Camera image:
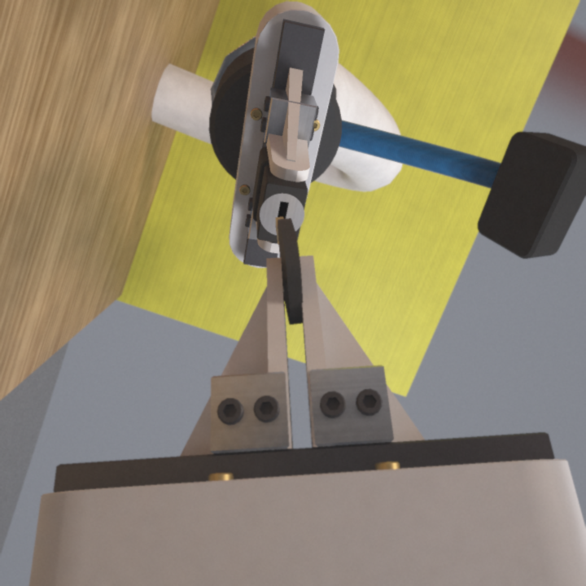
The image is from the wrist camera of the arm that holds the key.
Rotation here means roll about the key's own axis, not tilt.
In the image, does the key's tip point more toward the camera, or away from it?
away
